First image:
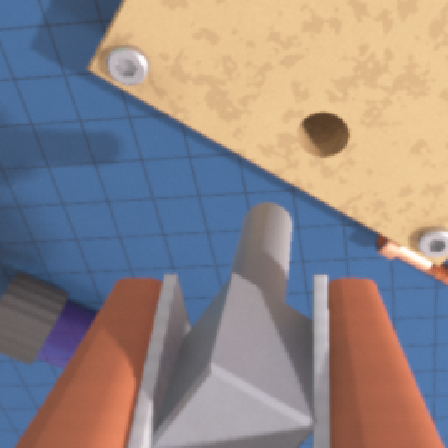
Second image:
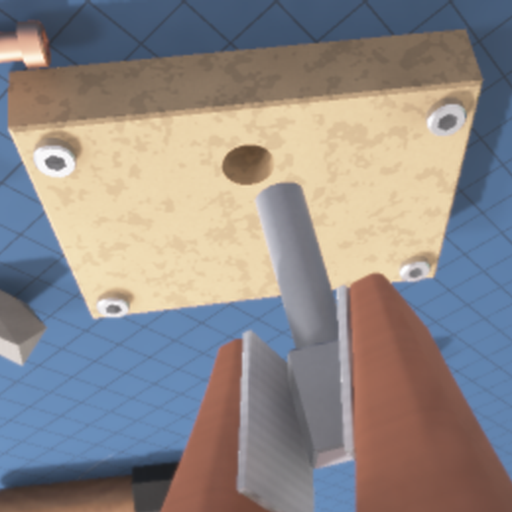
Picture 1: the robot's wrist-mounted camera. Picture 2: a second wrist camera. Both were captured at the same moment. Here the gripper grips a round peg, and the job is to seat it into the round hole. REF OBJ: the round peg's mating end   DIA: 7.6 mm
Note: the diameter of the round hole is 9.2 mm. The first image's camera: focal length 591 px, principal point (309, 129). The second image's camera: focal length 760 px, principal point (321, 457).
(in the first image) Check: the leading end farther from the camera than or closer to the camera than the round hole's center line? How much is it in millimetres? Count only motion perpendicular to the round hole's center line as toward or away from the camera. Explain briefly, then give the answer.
The first image: leading end at (267, 224), round hole at (323, 135)
The second image: leading end at (279, 196), round hole at (248, 165)
Let g be the gap along the axis, d the offset away from the first image's camera, and s the offset to the right in the first image
s ≈ -7.8 mm
In the first image it looks 14.0 mm out along the axis: 0.52 g + 0.85 d + 0.06 s = 14.0
In the second image it looks 5.0 mm out along the axis: 0.71 g - 0.63 d + 0.32 s = 5.0
Solving: g = 16.6 mm, d = 6.8 mm
=> 6.8 mm farther

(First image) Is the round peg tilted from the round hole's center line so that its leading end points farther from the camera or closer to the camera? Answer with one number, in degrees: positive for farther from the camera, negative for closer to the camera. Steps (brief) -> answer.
If it were straight, the round peg would be seen about 40° from end-on
It's seen about 27° from end-on
Its rear end leans 40 - 27 = 13° closer to the camera, so its leading end points farther from the camera
=> 13

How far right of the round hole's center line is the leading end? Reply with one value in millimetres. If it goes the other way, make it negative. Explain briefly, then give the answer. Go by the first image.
Leading end at (267, 224), round hole at (323, 135)
Gap along the axis ≈ 16.7 mm
Pushed straight in, it lands at (276, 164)
Its miss has a component of 44.3 px left
Scale that way ≈ 5.69 px/mm
Offset = 44.3 / 5.69 = 7.8 mm
=> -7.8
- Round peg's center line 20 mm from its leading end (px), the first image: (254, 300)
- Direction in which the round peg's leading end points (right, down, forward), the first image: [0.01, -0.31, 0.95]
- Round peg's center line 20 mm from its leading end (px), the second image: (313, 316)
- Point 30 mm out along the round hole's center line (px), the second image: (271, 309)
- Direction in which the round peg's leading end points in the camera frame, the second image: [-0.26, -0.95, 0.20]
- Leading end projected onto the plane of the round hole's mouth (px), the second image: (265, 117)

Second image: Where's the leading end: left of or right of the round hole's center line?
Right
